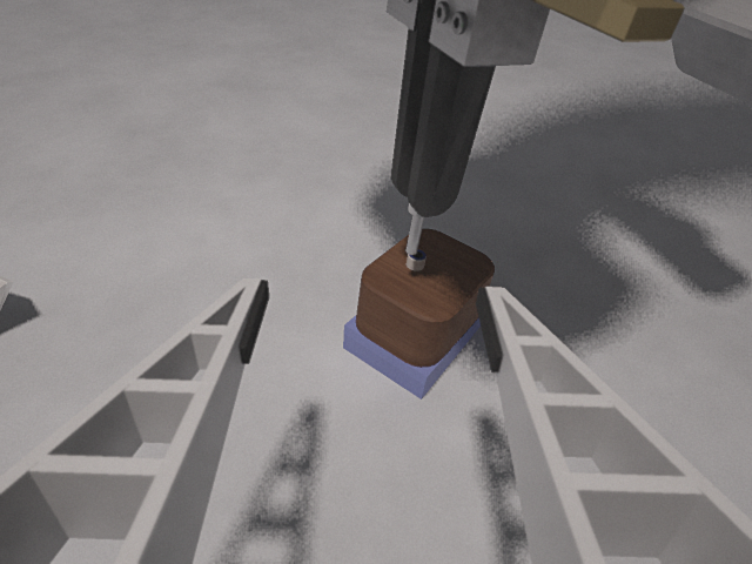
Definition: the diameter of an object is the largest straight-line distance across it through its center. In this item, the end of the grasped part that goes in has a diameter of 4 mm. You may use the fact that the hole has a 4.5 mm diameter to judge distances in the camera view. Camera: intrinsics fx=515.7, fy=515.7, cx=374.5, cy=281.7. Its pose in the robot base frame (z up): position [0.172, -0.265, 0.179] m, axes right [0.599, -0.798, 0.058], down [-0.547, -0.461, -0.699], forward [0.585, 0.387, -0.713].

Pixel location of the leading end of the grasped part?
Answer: (411, 252)
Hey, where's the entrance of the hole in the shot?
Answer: (417, 254)
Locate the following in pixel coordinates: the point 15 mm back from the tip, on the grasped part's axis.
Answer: (418, 218)
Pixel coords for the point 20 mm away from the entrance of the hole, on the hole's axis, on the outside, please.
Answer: (426, 211)
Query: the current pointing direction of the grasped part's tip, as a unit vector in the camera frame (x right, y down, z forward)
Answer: [-0.12, 0.75, 0.65]
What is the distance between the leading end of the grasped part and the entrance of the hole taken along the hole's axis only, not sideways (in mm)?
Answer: 9 mm
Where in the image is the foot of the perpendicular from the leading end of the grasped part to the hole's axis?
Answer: (421, 236)
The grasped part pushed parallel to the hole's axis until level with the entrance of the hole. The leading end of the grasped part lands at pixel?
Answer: (407, 271)
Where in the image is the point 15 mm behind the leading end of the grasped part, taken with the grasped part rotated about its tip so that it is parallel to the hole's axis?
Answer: (418, 218)
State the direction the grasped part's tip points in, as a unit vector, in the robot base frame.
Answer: [-0.10, 0.00, -1.00]
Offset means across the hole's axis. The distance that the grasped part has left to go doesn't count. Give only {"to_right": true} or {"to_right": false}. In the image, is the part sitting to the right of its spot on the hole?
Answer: {"to_right": false}
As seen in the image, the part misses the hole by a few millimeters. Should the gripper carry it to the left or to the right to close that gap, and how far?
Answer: To the right, 2 mm
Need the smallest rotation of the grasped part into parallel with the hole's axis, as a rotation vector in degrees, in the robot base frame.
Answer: [0, 0, 0]
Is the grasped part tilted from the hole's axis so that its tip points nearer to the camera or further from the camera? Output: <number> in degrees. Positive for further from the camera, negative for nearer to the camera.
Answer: 0
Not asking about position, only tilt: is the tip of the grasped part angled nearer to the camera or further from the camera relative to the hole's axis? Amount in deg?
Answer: 0 degrees
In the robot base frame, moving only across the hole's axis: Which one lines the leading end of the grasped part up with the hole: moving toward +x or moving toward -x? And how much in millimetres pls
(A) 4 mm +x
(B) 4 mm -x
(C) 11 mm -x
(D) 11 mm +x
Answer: D
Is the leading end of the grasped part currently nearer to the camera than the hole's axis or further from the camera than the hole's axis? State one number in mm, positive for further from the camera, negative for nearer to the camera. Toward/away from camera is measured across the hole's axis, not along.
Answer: -11
